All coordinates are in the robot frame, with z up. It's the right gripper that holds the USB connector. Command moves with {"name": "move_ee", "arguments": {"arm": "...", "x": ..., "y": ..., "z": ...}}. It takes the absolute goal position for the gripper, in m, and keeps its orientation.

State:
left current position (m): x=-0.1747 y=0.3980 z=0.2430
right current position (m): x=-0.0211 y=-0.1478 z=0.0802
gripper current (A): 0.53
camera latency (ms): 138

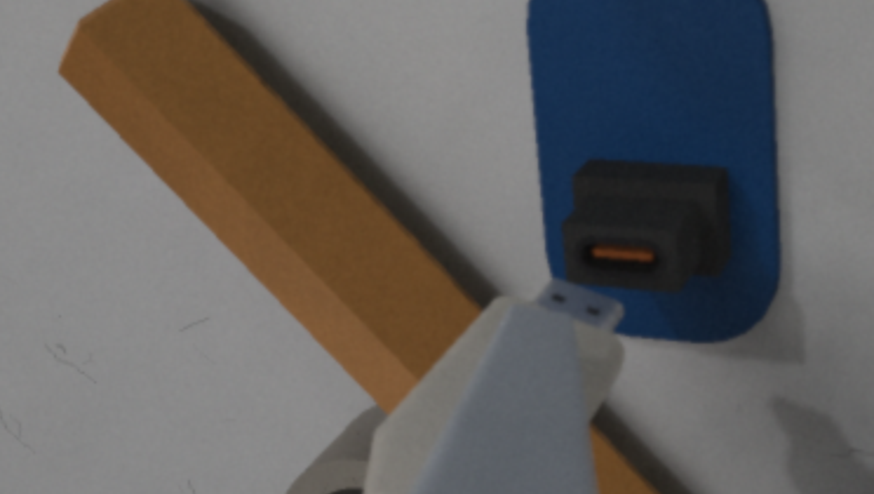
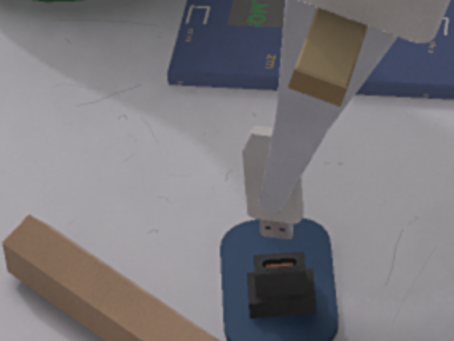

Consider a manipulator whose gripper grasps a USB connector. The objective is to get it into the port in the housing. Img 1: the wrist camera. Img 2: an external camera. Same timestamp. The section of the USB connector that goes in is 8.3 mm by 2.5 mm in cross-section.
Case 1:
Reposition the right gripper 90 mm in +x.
{"name": "move_ee", "arguments": {"arm": "right", "x": 0.0689, "y": -0.1478, "z": 0.0802}}
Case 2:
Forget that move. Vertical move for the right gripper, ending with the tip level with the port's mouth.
{"name": "move_ee", "arguments": {"arm": "right", "x": -0.0211, "y": -0.1478, "z": 0.0707}}
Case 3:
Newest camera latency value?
138 ms
